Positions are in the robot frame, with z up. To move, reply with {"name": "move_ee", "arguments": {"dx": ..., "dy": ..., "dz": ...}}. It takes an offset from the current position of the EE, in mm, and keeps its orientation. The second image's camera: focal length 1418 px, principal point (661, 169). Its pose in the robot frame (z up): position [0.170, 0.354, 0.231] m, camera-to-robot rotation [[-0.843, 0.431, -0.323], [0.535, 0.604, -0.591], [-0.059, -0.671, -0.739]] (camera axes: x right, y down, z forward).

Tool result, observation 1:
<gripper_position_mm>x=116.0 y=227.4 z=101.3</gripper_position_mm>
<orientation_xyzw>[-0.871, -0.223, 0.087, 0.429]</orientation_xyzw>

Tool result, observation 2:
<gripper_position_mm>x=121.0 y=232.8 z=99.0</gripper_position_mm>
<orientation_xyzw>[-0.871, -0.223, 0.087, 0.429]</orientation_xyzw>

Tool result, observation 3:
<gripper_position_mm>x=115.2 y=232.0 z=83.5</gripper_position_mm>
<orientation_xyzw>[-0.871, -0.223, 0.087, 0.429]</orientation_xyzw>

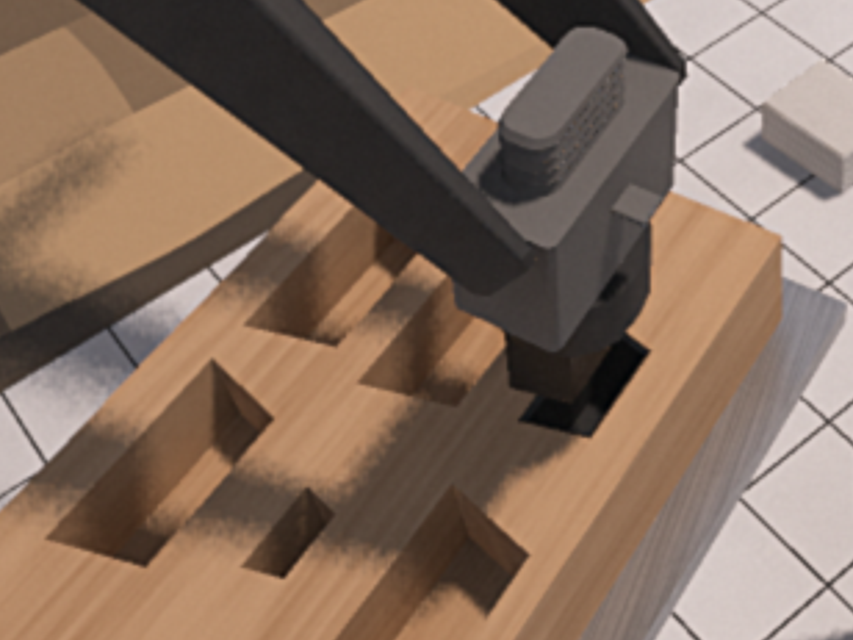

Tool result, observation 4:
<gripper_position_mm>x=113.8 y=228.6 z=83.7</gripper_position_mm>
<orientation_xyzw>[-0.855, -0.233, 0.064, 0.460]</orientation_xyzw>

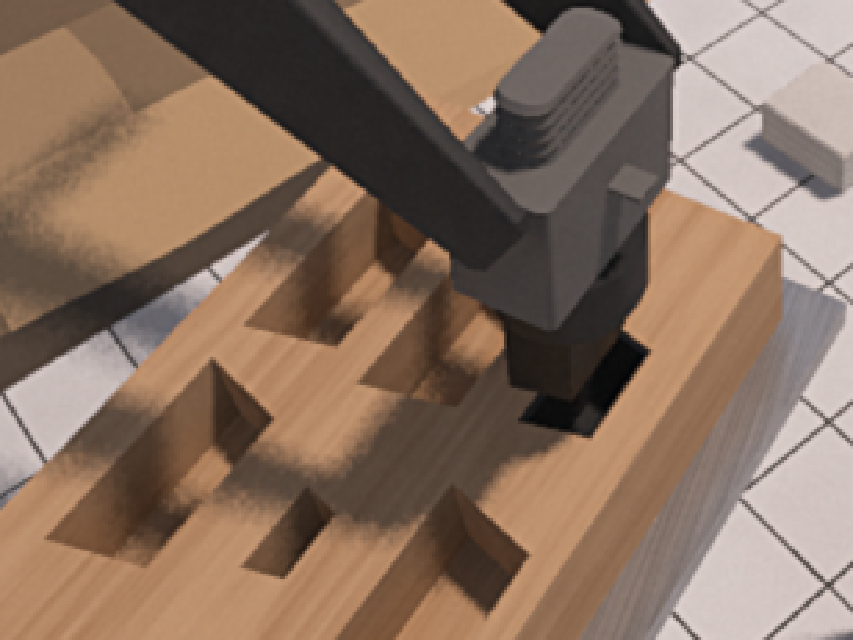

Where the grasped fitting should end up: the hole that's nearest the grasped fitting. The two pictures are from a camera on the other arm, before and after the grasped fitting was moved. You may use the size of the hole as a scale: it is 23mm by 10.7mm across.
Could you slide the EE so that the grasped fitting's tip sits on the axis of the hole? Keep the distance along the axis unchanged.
{"name": "move_ee", "arguments": {"dx": -1.7, "dy": 1.5, "dz": 0.0}}
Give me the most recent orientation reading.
[-0.855, -0.233, 0.064, 0.460]
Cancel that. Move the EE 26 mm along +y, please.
{"name": "move_ee", "arguments": {"dx": 0.0, "dy": 26.0, "dz": 0.0}}
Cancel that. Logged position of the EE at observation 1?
x=116.0 y=227.4 z=101.3
